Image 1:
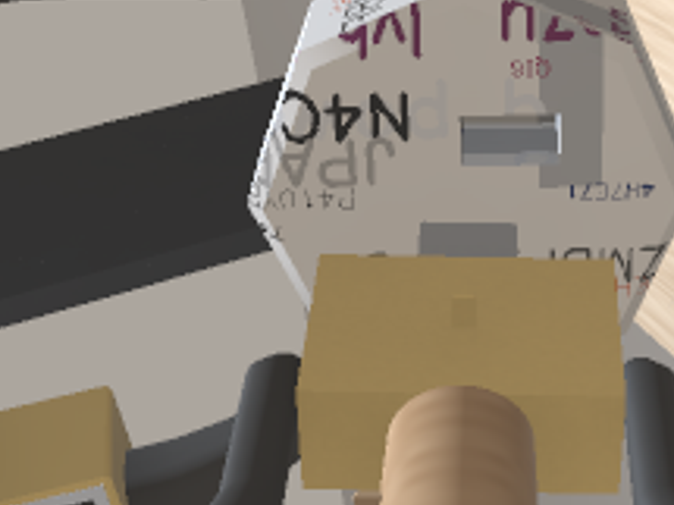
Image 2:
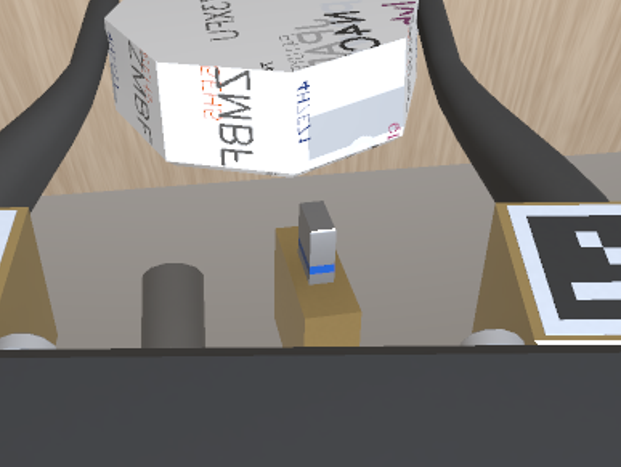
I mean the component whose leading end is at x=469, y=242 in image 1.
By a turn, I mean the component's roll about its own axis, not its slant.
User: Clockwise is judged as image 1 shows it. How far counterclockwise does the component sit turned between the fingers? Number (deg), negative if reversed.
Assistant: 0
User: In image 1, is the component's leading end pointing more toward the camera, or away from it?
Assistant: Away
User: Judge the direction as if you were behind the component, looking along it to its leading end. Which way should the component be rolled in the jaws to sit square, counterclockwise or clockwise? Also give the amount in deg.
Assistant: 0 deg
